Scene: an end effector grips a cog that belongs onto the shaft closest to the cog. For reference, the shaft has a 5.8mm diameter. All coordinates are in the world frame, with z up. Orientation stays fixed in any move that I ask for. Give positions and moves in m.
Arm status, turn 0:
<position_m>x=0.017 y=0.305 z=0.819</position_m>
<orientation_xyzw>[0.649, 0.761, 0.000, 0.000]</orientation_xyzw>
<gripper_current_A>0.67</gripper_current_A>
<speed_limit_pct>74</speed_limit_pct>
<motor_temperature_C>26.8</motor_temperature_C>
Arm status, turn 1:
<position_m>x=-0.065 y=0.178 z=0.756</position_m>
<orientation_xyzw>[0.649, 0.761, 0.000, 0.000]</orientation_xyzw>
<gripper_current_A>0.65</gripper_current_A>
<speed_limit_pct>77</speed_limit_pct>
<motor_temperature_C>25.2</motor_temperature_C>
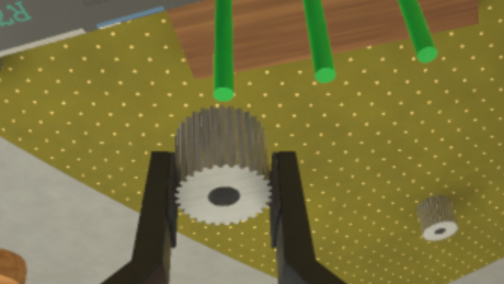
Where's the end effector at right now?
x=-0.065 y=0.178 z=0.756
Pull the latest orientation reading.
[0.649, 0.761, 0.000, 0.000]
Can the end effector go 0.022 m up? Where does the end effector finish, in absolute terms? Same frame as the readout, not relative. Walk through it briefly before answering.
Now at x=-0.065 y=0.178 z=0.756
Move by x=0.000 y=0.000 z=0.022
x: -0.065 + 0.000 = -0.065
y: 0.178 + 0.000 = 0.178
z: 0.756 + 0.022 = 0.778
Final answer: x=-0.065 y=0.178 z=0.778
